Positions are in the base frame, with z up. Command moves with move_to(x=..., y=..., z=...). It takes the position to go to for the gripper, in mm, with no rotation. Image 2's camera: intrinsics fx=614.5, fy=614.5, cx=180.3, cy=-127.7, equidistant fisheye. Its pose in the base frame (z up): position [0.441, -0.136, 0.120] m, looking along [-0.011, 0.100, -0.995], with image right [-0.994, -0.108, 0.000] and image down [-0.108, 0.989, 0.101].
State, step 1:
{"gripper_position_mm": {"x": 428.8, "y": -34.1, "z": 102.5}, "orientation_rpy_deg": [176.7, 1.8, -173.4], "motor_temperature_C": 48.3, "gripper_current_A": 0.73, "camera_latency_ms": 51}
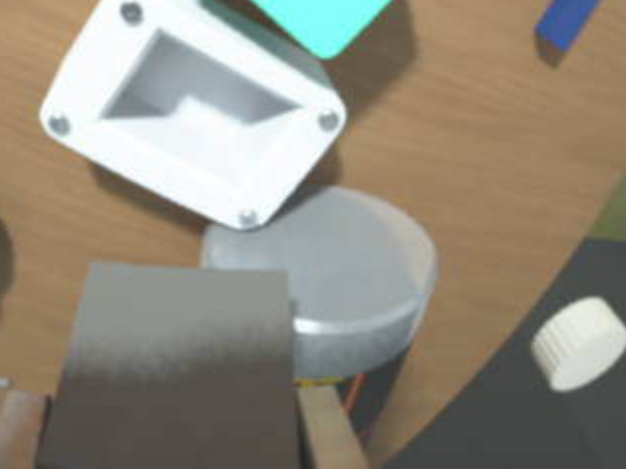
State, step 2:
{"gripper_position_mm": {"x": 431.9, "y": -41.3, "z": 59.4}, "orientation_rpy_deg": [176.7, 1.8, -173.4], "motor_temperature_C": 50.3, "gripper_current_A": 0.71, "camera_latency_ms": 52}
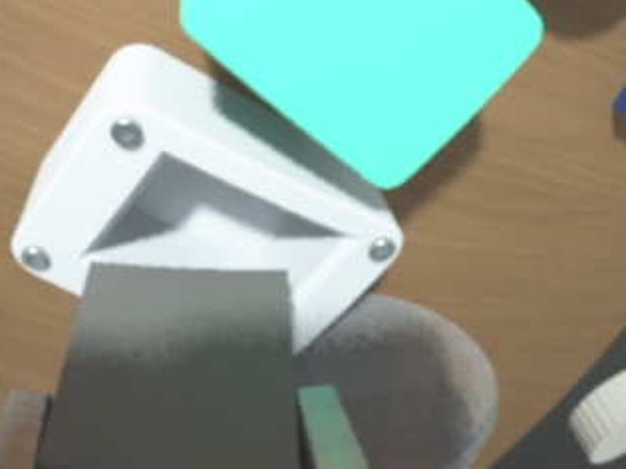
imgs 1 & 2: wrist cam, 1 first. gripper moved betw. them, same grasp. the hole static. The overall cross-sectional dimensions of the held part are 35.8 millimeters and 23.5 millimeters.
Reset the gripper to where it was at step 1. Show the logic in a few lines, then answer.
Now at {"x": 431.9, "y": -41.3, "z": 59.4}
Move by {"x": -3.1, "y": 7.2, "z": 43.1}
x: 431.9 - 3.1 = 428.8
y: -41.3 + 7.2 = -34.1
z: 59.4 + 43.1 = 102.5
So: move_to(x=428.8, y=-34.1, z=102.5)
